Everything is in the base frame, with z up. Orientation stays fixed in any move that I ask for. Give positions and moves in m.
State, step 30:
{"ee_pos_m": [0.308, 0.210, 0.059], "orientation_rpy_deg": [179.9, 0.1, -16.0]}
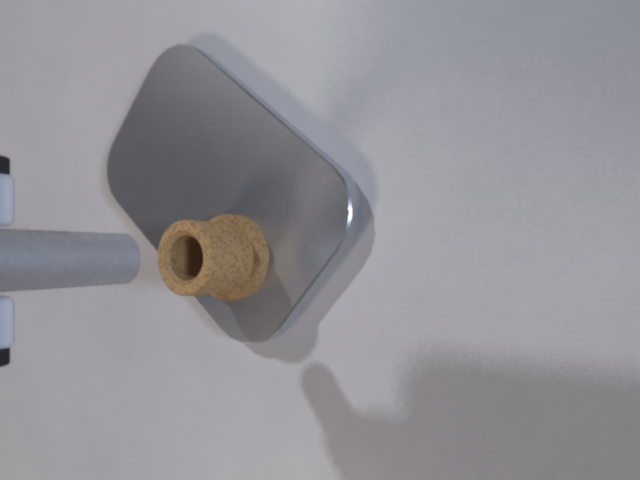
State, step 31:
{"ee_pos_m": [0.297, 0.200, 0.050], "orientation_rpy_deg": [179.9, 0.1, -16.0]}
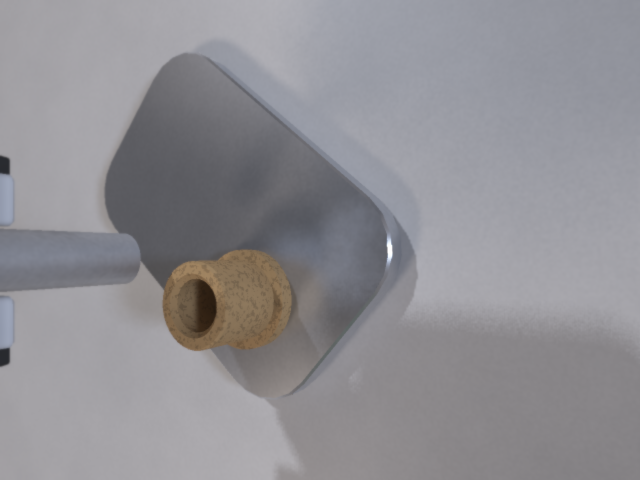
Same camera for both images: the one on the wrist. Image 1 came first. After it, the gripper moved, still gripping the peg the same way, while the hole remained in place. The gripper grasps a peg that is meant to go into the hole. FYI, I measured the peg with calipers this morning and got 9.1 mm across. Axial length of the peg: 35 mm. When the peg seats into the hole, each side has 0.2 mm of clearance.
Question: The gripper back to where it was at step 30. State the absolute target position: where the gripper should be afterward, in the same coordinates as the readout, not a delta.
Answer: [0.308, 0.210, 0.059]
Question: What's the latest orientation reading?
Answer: [179.9, 0.1, -16.0]
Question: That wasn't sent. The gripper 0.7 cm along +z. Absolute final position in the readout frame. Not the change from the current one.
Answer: [0.297, 0.200, 0.057]
